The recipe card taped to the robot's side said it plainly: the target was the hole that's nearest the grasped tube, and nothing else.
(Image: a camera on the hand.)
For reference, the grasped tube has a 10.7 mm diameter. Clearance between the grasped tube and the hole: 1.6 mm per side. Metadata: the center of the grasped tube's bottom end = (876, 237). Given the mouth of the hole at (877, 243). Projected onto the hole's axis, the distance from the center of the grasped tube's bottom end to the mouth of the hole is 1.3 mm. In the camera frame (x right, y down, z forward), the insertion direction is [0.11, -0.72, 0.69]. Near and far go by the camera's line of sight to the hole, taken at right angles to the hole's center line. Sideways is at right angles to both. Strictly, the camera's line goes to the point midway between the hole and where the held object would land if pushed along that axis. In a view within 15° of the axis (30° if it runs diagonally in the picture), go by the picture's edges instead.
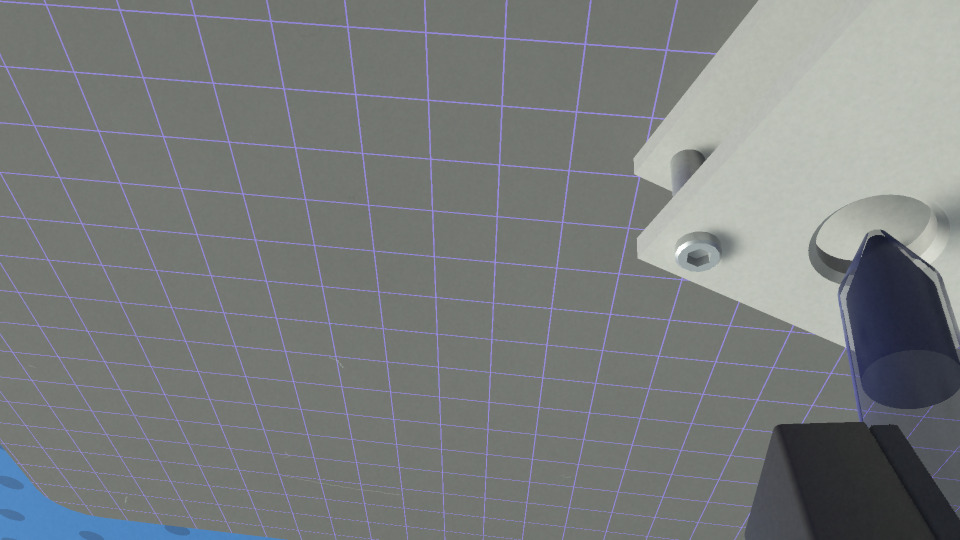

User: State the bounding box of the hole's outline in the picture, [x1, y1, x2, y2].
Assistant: [817, 200, 939, 281]
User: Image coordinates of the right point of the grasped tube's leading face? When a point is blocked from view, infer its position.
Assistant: (888, 234)
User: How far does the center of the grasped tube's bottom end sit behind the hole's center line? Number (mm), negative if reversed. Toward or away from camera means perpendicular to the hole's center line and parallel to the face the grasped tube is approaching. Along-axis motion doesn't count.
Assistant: -2.4
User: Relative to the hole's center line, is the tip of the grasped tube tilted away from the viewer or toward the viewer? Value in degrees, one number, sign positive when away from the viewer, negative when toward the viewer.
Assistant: +5
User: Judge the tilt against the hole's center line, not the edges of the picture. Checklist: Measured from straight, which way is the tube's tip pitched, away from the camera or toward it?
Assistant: The tip is pitched 5° away from the camera.
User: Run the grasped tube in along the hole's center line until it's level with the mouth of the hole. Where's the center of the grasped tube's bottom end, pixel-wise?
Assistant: (873, 230)
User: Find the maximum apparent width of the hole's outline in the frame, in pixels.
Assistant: 125
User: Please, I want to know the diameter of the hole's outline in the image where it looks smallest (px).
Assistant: 77
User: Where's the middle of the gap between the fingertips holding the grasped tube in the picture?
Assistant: (934, 479)
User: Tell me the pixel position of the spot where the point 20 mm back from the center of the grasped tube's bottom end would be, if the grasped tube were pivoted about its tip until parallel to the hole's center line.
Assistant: (922, 371)
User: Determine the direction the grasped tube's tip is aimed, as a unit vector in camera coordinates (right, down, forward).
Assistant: [0.21, -0.67, 0.71]
